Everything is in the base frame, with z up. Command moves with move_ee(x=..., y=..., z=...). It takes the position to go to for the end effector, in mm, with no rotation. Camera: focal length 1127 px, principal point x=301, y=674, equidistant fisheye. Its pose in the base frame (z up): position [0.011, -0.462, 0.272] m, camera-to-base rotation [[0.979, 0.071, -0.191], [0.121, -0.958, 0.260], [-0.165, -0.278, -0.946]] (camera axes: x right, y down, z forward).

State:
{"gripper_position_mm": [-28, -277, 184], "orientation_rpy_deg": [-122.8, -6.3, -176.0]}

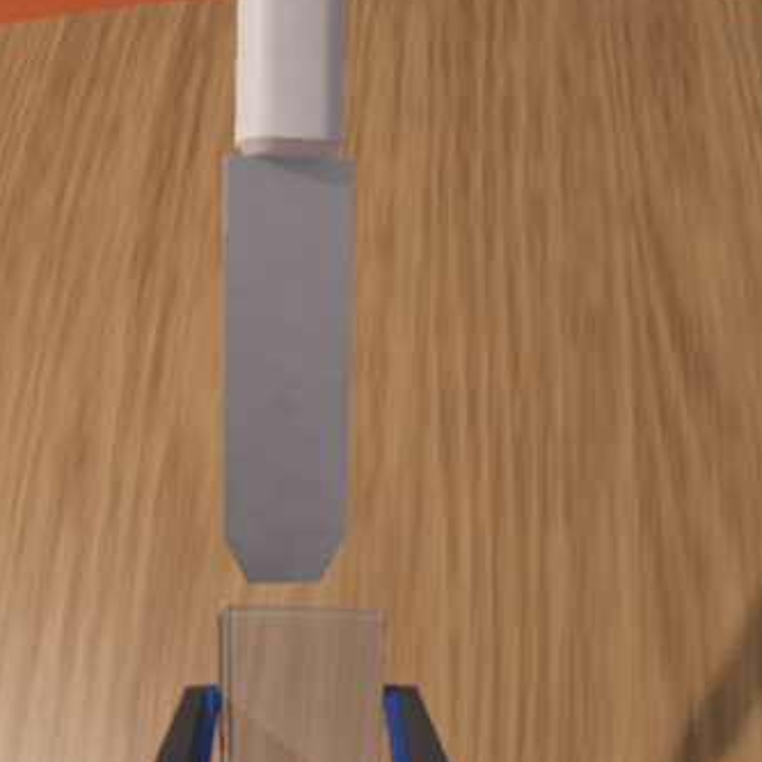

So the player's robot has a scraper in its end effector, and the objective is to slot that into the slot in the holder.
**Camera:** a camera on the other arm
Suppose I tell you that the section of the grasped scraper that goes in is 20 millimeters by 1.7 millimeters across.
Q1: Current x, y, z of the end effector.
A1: [-28, -277, 184]
